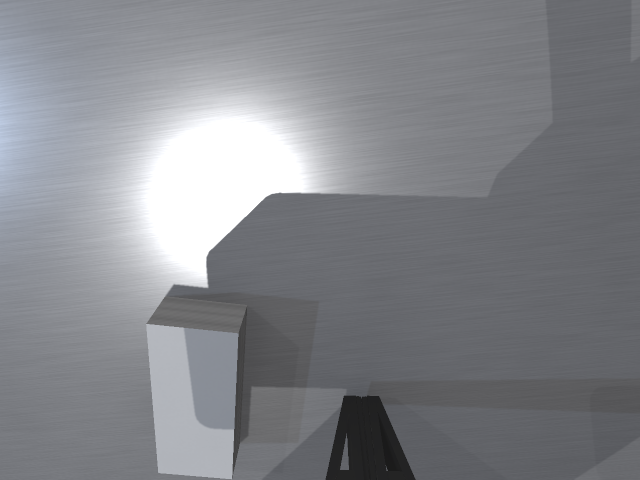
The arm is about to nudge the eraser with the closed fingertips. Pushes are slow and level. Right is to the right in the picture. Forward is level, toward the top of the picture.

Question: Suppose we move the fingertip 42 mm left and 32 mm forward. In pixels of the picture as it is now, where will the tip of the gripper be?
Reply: (202, 316)

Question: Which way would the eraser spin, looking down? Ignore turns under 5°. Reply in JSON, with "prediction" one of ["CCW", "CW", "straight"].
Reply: {"prediction": "CCW"}
